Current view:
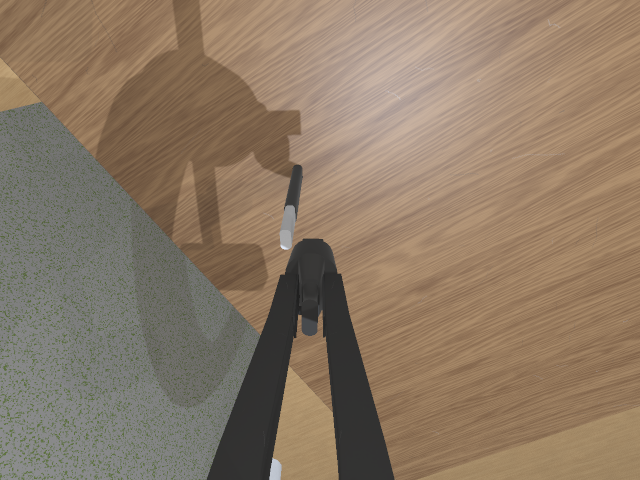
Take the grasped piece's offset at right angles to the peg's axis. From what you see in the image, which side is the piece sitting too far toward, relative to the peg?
The right
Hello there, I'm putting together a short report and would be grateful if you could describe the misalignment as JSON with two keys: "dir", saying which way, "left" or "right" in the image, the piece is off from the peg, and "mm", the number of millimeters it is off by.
{"dir": "right", "mm": 16.7}
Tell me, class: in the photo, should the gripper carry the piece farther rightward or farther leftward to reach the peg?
It should carry it farther leftward.
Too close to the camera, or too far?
Too close.
